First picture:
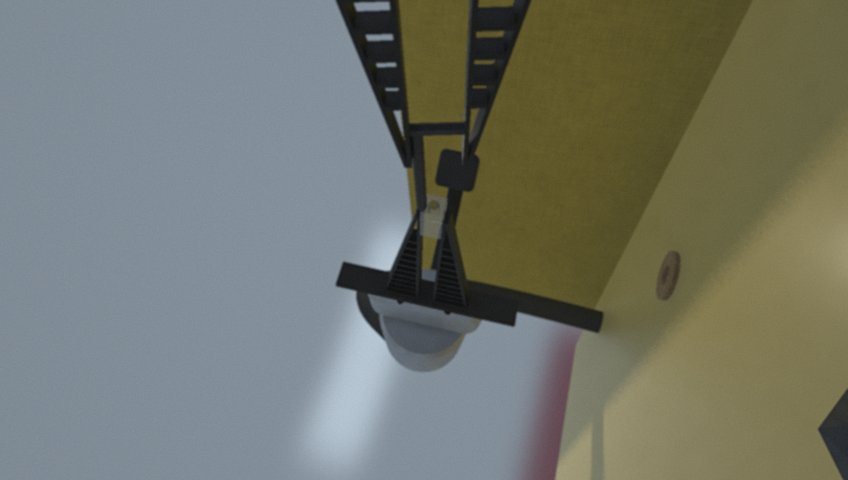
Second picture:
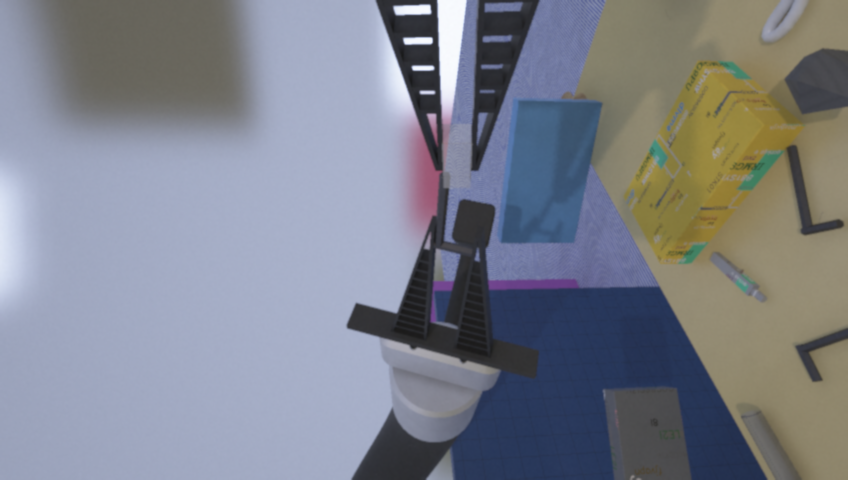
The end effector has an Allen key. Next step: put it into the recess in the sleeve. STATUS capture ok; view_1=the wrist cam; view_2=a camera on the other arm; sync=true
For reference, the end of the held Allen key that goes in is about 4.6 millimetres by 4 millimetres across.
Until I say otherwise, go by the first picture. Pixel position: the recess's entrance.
(434, 205)
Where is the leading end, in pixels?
(422, 207)
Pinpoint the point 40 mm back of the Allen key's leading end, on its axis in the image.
(417, 142)
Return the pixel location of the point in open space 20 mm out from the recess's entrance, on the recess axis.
(436, 180)
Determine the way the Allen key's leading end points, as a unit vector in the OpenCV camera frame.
[0.03, 0.52, 0.85]
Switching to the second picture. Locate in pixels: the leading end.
(445, 174)
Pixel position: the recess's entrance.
(457, 178)
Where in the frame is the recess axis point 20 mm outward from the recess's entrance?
(456, 208)
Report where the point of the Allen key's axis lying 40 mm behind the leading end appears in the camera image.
(439, 236)
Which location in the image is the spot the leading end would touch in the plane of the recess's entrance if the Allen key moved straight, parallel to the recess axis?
(444, 172)
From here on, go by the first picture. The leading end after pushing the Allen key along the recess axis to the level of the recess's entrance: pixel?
(422, 208)
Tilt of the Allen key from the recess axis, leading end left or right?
right
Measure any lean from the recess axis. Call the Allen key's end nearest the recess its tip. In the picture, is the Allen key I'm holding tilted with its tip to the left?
No
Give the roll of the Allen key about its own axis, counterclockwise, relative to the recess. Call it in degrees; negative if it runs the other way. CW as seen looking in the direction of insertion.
+13.0
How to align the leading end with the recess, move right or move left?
right
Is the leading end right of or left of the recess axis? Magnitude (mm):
left, 5.2 mm
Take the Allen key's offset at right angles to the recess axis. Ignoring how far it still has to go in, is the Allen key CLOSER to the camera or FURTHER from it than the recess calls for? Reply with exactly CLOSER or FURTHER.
CLOSER
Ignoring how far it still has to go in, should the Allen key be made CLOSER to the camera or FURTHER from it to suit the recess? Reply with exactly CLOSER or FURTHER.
FURTHER
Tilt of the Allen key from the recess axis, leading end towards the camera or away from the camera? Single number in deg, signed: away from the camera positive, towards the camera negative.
-6.4
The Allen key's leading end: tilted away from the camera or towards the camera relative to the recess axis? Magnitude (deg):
towards, 6.4°
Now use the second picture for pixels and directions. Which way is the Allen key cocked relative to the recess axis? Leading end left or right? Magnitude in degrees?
right, 4.8°
